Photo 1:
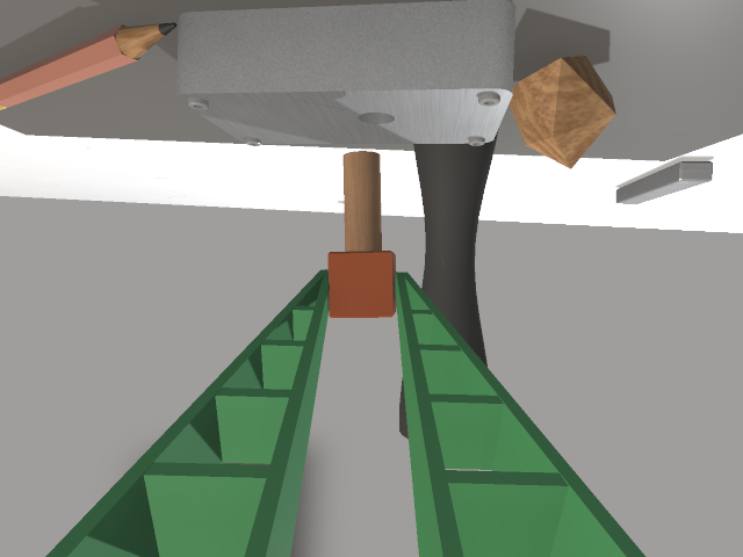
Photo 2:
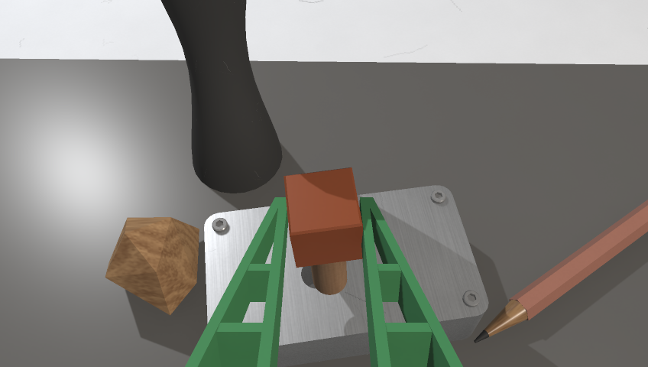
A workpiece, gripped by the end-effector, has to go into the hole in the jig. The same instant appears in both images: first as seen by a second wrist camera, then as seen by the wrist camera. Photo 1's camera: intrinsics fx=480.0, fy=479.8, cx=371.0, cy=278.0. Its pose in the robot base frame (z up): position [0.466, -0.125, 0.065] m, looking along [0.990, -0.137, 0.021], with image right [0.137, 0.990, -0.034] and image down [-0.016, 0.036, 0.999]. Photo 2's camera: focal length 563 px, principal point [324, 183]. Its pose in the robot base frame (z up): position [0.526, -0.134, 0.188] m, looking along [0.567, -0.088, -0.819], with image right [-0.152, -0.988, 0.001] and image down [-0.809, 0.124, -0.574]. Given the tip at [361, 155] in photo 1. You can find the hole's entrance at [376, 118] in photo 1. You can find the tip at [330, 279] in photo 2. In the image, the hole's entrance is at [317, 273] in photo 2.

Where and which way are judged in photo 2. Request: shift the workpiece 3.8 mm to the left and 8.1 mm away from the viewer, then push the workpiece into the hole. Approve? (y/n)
No. Swing the workpiece's rear end 3.1° to the right, pivoting on its tip. Then make that move, and slide it straight in.

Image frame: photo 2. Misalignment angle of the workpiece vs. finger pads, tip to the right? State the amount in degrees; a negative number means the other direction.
+3.0
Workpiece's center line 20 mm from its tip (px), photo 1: [363, 228]
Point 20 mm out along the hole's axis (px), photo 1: [374, 187]
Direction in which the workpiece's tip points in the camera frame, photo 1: [-0.02, -1.00, -0.01]
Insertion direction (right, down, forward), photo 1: [0.03, -1.00, -0.02]
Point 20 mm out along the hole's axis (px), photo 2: [317, 243]
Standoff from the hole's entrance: 12.9 mm
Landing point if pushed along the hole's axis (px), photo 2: [329, 296]
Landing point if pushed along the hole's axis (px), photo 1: [363, 108]

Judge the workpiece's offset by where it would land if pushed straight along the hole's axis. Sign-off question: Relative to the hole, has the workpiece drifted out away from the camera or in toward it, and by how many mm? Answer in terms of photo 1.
In toward the camera, 8.1 mm

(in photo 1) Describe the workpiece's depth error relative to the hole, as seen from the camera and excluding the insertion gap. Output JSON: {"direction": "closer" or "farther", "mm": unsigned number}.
{"direction": "closer", "mm": 8.1}

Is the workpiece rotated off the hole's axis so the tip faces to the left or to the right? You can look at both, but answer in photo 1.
Left

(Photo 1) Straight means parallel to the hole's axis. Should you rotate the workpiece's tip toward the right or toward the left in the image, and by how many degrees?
Toward the right, 3.1°
